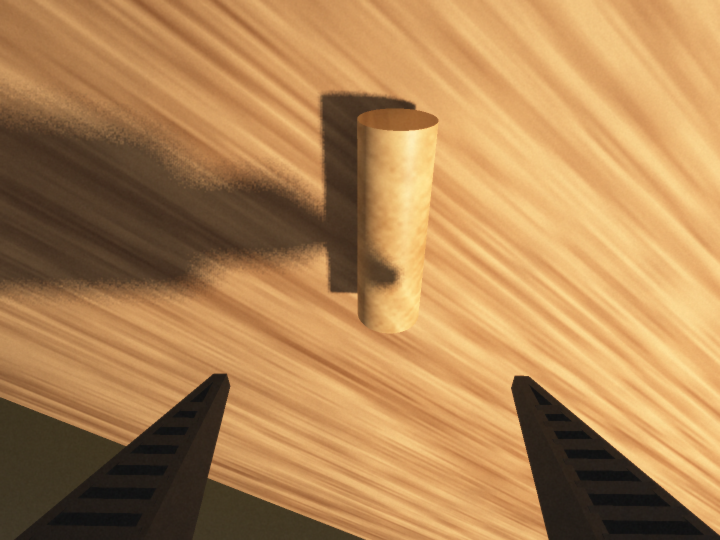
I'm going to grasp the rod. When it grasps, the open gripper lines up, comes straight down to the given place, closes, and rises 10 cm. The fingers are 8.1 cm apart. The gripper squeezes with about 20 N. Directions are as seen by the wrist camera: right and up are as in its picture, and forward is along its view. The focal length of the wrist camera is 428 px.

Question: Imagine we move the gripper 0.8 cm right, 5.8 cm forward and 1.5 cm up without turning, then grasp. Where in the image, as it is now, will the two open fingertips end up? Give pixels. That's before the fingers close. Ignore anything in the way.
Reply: [290, 308] and [483, 309]

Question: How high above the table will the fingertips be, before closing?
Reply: 1.4 cm

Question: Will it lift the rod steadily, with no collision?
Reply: Yes
